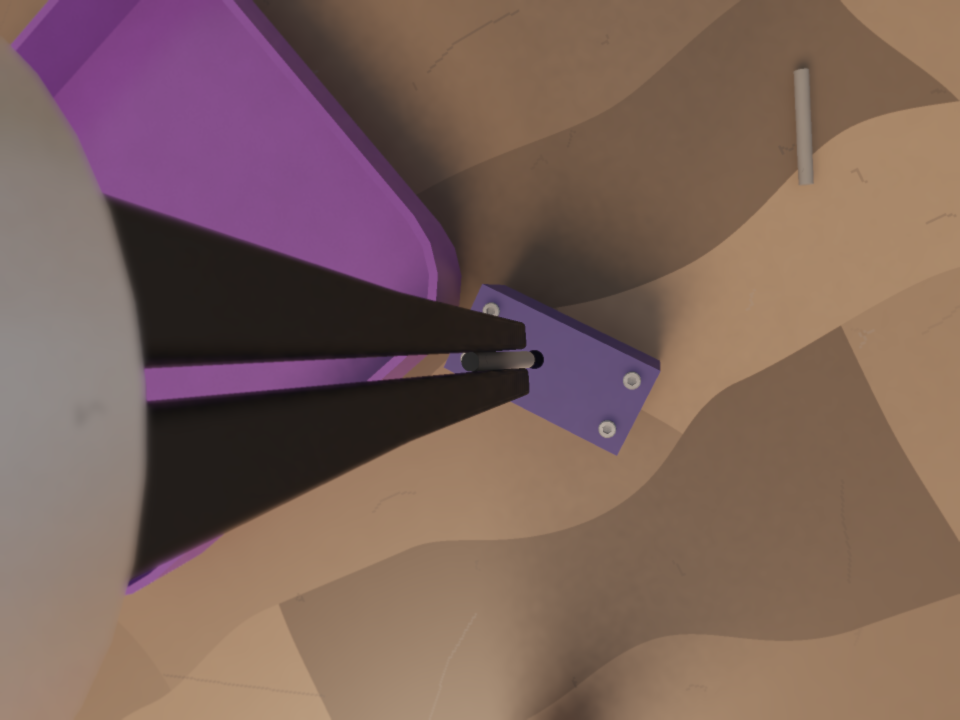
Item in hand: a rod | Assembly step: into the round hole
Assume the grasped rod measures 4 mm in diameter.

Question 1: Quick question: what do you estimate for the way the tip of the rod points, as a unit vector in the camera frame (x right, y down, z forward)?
[0.41, -0.01, 0.91]
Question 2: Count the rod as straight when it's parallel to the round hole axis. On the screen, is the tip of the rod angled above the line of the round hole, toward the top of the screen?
No
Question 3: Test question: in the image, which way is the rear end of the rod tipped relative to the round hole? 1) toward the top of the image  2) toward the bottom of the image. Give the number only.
1
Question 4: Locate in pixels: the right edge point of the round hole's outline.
(544, 359)
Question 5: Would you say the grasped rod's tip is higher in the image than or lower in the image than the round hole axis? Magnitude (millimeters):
Higher, 2.2 mm
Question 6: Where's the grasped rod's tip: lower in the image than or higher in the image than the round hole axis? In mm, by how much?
Higher, 2.2 mm
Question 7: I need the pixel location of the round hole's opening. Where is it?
(534, 359)
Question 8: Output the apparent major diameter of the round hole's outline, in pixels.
19 px
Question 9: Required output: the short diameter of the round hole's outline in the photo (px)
19 px
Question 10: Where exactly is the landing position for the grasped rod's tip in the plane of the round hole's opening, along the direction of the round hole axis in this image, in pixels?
(542, 351)
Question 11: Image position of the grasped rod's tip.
(526, 359)
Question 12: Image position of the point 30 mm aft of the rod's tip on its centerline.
(473, 361)
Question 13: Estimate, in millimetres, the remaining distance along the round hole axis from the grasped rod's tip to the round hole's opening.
Can't tell exactly when looking along the axis: about 15 to 38 mm. A look from the side would settle it.
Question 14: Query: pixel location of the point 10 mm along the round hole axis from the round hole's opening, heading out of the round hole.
(528, 362)
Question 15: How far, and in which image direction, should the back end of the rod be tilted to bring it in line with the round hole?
12° to the right
